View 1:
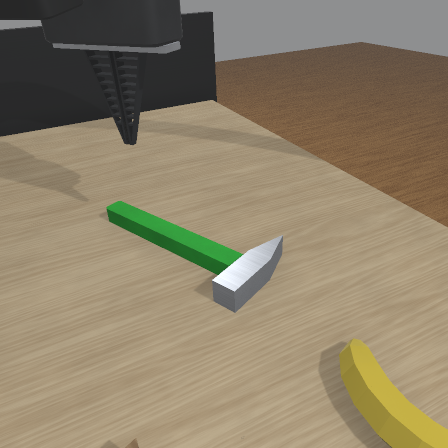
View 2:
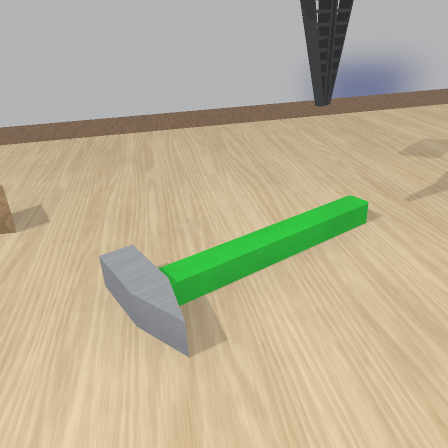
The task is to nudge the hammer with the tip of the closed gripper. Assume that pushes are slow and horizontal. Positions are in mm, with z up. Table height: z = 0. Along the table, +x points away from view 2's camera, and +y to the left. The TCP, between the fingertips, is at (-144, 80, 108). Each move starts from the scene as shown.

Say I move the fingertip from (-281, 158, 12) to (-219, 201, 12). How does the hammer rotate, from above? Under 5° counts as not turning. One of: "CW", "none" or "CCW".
none

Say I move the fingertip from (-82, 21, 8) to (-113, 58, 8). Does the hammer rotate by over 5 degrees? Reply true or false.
false

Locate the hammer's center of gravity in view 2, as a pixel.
(160, 283)

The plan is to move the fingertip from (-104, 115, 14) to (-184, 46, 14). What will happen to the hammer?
It slides, and turns clockwise by about 25° (seen from above).

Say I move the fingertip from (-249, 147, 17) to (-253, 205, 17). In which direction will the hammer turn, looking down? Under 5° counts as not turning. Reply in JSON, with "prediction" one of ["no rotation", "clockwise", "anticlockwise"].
{"prediction": "clockwise"}

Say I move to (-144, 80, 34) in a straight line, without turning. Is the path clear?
Yes

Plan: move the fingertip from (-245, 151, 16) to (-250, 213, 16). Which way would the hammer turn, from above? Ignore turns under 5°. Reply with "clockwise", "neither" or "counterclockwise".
clockwise

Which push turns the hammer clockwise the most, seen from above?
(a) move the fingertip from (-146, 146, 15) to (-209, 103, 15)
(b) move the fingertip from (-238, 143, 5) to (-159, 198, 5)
(a)

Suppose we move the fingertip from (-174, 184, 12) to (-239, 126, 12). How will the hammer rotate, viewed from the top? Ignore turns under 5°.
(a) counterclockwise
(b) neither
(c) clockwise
c

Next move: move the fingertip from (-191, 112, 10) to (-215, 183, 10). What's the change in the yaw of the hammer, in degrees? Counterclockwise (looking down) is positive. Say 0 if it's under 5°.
16

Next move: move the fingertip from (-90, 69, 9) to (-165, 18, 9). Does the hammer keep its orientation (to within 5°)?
No

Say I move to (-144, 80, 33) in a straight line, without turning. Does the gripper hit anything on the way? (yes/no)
no
